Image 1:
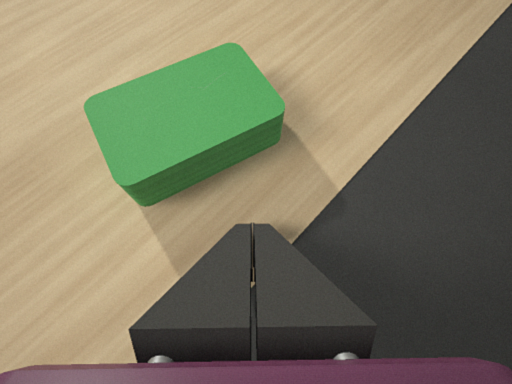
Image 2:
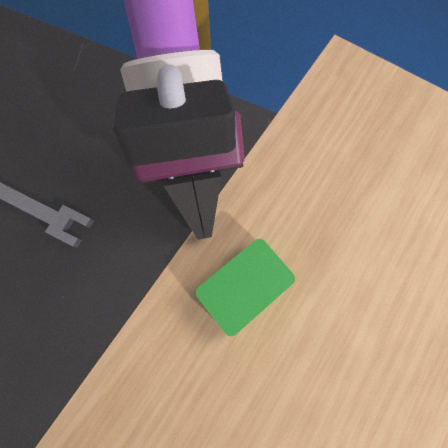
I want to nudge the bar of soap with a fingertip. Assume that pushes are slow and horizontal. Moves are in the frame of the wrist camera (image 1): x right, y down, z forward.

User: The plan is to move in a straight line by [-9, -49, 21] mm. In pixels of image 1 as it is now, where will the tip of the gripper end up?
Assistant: [235, 130]

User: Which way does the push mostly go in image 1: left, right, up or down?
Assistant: up

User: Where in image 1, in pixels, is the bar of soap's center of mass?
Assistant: [190, 121]

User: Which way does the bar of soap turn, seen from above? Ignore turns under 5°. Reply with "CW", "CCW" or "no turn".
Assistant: CCW

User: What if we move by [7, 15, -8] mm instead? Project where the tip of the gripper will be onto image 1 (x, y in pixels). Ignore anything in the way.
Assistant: [270, 274]

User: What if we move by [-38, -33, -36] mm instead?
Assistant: [126, 141]

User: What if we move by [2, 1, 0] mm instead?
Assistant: [258, 236]
